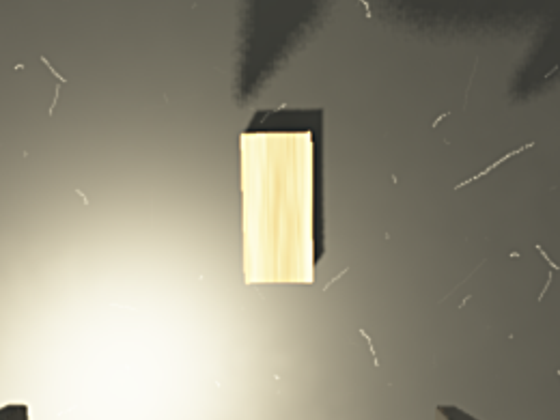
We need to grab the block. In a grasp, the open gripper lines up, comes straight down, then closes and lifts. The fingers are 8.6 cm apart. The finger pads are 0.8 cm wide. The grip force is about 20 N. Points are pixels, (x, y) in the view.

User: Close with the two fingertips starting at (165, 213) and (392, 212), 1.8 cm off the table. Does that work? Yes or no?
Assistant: No
